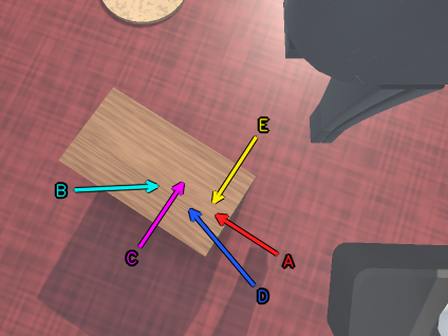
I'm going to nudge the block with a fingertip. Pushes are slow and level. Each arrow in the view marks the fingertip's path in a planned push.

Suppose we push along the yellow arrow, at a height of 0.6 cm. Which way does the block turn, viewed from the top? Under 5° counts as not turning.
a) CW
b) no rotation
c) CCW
a
